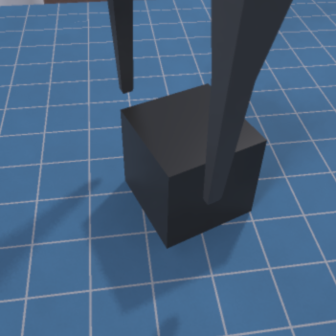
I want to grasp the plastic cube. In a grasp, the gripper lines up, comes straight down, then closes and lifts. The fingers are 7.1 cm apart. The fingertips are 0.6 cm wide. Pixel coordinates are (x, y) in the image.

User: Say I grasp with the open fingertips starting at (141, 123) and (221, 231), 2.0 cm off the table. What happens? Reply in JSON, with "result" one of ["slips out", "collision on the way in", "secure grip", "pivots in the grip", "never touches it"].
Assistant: {"result": "secure grip"}
